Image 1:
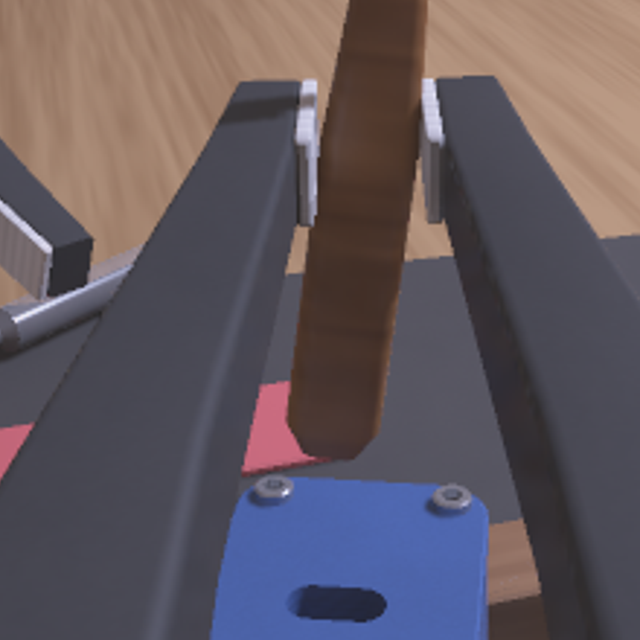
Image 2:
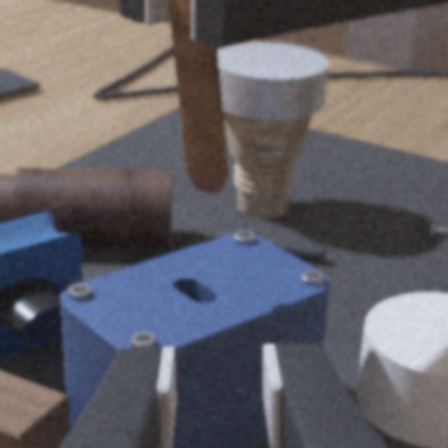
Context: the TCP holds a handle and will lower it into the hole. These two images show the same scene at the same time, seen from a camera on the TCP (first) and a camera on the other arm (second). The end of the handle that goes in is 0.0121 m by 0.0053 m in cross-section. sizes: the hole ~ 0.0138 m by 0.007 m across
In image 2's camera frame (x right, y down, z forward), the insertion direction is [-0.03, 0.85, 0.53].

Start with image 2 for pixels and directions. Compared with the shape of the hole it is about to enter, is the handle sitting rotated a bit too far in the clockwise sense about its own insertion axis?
No
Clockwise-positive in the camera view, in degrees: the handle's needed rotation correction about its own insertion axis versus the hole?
8°
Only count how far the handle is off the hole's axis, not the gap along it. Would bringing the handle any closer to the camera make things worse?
No
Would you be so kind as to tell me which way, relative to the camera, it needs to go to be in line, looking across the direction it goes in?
Toward the camera
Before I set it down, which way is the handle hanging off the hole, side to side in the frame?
Right
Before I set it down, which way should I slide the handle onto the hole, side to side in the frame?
Left
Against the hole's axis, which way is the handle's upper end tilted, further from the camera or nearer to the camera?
Further
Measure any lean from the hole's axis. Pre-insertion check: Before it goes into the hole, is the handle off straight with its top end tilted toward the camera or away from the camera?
Its top end is tilted 5° away from the camera.
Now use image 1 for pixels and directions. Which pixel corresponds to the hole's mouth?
(336, 603)
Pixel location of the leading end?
(329, 452)
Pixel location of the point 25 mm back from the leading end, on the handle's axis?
(352, 272)
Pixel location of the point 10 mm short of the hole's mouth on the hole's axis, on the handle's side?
(334, 539)
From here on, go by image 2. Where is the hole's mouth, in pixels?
(194, 290)
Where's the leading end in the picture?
(209, 190)
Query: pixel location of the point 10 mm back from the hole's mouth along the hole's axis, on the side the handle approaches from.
(195, 254)
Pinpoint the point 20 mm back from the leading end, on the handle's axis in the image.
(200, 106)
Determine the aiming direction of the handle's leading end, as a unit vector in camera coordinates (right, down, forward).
[0.09, 0.89, 0.45]
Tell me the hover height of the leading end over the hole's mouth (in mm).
25.8
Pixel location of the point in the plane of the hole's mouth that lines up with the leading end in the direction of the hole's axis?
(206, 285)
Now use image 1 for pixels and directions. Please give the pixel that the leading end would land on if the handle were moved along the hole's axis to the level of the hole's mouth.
(334, 622)
